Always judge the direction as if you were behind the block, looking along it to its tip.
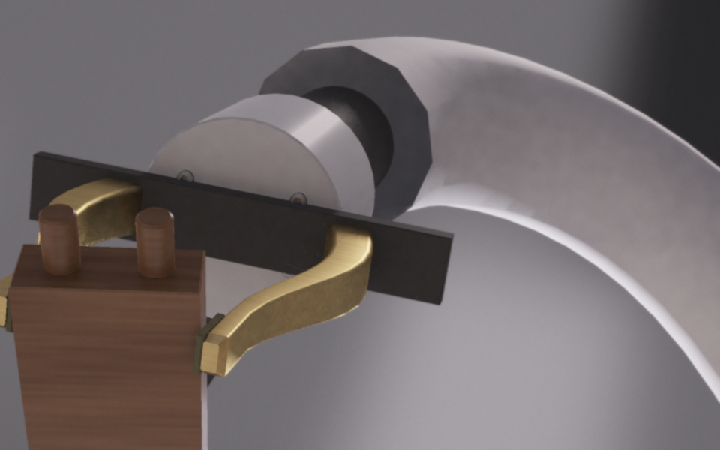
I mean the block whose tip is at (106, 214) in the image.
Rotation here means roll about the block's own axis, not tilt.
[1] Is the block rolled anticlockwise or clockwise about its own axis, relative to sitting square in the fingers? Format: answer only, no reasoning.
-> Clockwise
